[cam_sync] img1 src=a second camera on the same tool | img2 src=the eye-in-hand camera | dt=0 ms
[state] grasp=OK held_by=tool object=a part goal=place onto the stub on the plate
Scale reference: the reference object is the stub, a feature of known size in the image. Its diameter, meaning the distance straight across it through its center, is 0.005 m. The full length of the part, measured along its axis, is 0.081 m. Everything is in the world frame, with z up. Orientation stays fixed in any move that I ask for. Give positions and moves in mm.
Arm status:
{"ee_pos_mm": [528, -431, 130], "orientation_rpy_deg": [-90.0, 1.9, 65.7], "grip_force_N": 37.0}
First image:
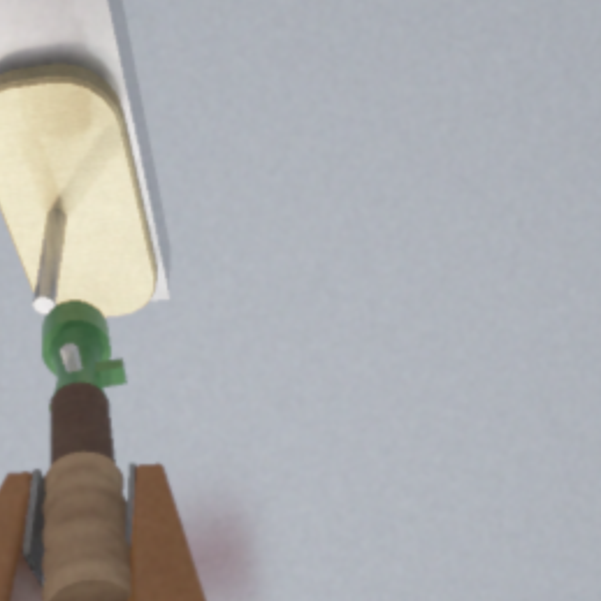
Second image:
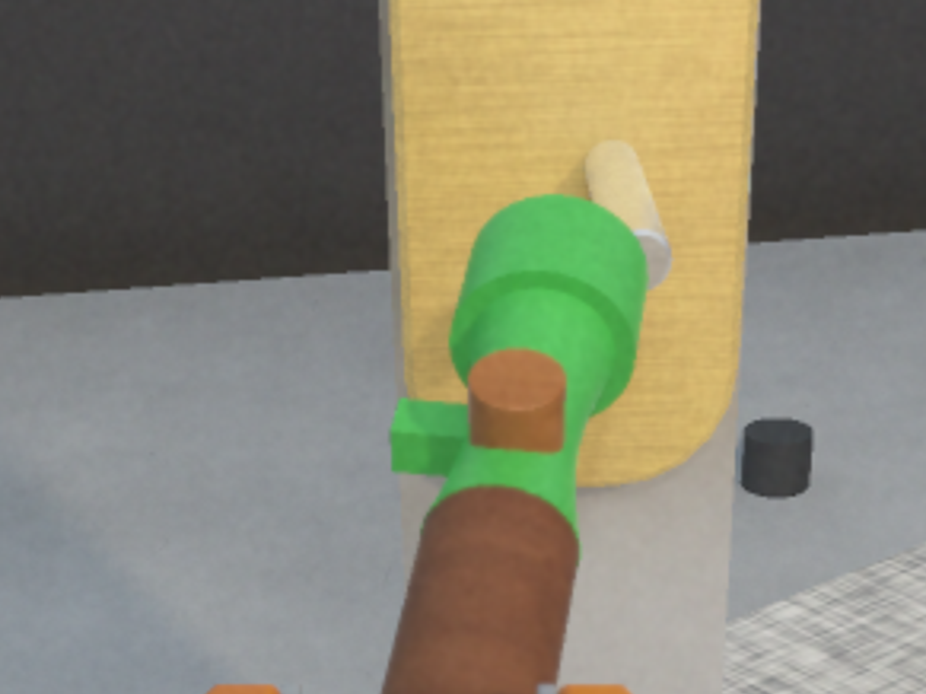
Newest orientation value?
[-90.0, 1.9, 65.7]

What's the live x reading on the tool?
528 mm

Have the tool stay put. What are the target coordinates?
[528, -431, 130]
